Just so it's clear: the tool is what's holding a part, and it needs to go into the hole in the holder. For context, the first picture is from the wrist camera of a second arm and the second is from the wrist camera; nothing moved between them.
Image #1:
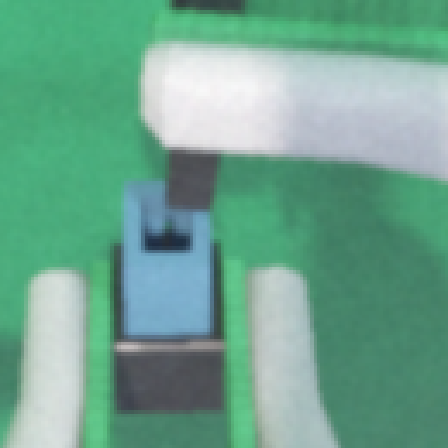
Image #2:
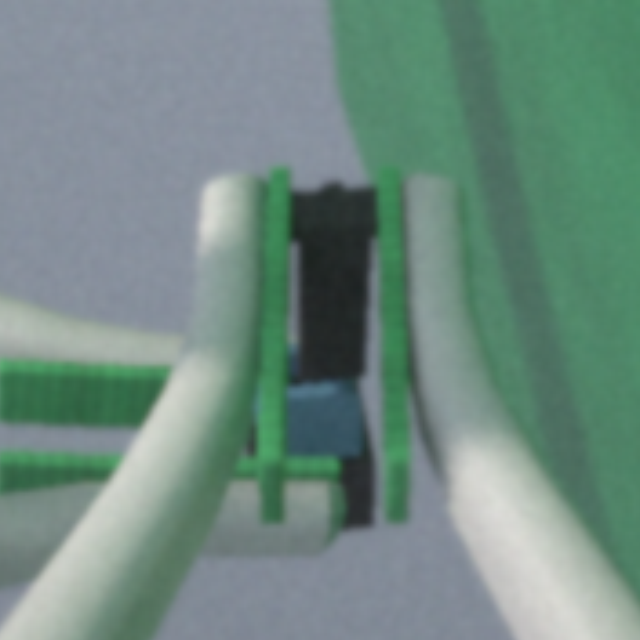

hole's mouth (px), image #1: [166, 222]
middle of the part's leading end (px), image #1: [189, 185]
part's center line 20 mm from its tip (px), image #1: [209, 38]
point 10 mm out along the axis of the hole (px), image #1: [165, 154]
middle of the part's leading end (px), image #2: [331, 364]
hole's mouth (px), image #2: [306, 368]
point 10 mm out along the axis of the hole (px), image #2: [305, 306]
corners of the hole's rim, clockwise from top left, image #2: [268, 354], [338, 347], [344, 381], [273, 388]
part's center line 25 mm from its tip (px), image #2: [335, 212]
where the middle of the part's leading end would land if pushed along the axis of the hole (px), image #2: [331, 381]
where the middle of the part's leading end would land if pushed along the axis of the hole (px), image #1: [189, 203]

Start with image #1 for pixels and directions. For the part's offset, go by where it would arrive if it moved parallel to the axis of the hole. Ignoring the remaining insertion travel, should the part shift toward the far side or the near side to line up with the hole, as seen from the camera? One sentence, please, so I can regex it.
It should shift toward the near side.

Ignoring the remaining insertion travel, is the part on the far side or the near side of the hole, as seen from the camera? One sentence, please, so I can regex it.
It is on the far side.

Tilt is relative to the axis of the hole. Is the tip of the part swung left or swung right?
It's swung left.

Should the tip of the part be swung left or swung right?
It should be swung right.

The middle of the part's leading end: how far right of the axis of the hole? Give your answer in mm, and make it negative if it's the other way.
2.2

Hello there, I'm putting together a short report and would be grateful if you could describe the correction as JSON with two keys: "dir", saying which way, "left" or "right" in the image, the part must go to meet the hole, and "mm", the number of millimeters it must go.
{"dir": "left", "mm": 2.2}

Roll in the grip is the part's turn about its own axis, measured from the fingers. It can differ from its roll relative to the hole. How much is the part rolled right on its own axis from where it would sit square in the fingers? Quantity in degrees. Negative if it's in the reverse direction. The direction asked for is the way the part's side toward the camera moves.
5

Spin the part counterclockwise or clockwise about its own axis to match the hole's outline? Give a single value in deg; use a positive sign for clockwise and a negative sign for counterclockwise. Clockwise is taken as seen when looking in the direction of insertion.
-3

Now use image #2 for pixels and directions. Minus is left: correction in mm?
-2.6 mm

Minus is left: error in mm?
2.6 mm
